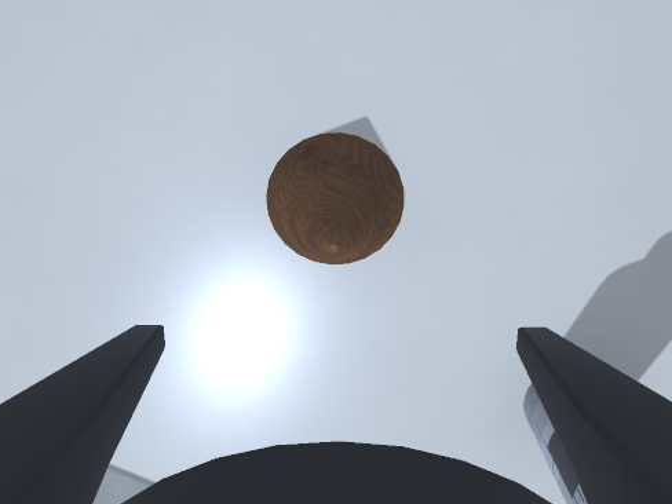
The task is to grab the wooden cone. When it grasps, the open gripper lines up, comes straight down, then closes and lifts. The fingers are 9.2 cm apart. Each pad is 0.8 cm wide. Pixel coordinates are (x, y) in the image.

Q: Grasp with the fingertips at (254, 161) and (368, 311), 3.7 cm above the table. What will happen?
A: It slips out of the fingers as they lift.
